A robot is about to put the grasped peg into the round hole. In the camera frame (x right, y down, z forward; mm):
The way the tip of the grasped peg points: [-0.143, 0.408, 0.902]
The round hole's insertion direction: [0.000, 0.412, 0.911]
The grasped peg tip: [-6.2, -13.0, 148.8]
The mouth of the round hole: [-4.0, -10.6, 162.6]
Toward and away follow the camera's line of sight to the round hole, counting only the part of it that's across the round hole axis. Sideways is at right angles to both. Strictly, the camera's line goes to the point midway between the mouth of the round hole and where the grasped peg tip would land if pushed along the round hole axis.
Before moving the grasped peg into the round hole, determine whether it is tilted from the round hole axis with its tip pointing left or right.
left
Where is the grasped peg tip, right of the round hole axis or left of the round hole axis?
left
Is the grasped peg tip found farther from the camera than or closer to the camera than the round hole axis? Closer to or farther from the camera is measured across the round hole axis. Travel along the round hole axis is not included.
closer
